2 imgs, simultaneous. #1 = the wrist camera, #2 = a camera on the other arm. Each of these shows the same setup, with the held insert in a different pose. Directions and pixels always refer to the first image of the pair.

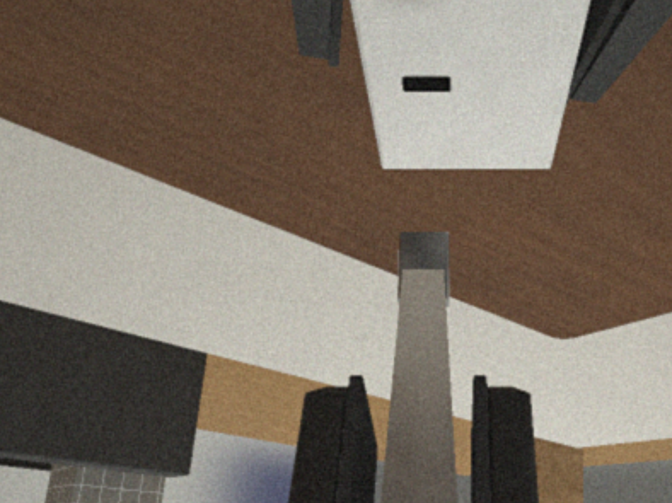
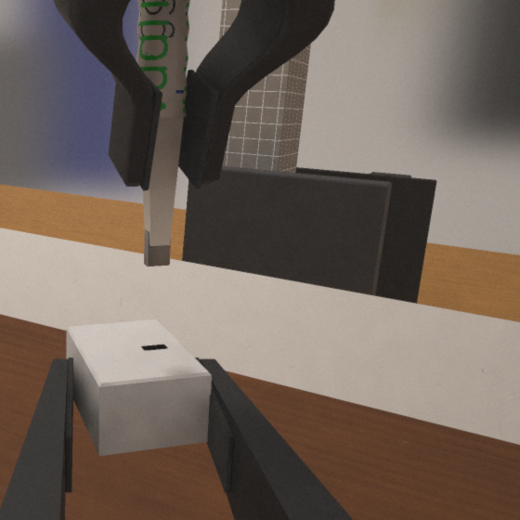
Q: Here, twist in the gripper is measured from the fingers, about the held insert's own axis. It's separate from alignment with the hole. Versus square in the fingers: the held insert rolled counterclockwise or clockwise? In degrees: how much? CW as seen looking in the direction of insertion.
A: 0°

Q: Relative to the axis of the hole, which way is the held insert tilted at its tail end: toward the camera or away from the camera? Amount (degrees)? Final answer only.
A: 0°

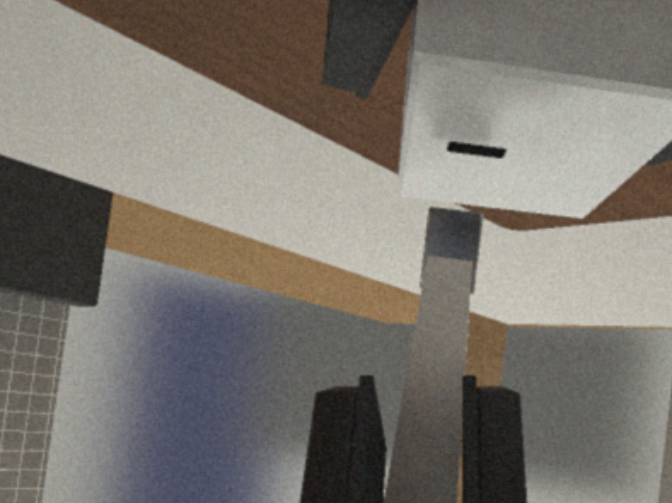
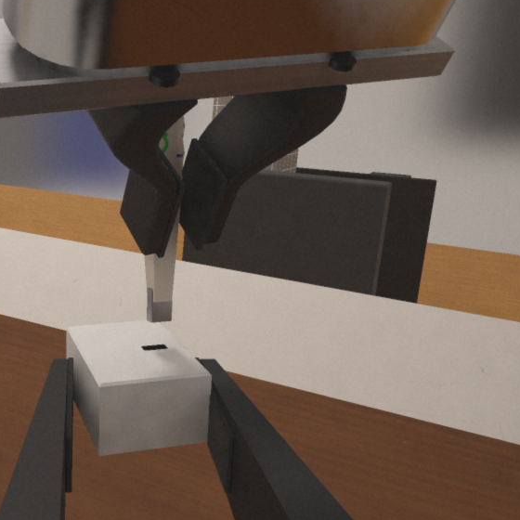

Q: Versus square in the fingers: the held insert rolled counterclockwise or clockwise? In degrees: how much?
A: Counterclockwise, 1°

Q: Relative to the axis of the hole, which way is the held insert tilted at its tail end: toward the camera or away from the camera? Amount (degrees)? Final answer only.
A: Away, 7°

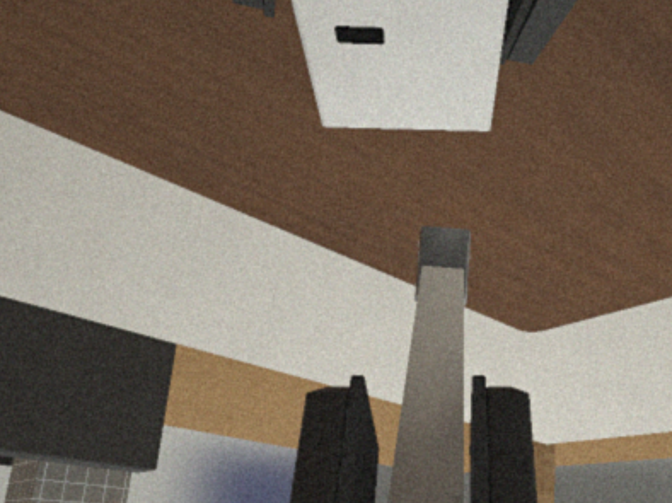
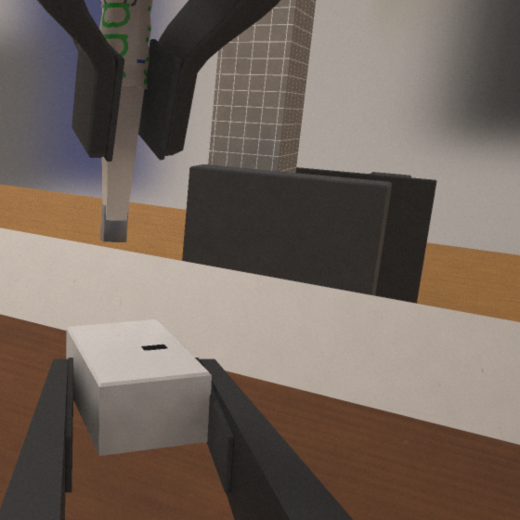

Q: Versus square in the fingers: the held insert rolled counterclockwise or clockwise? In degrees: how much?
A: Clockwise, 4°

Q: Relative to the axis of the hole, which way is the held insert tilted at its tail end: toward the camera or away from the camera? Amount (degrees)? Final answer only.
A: Away, 3°
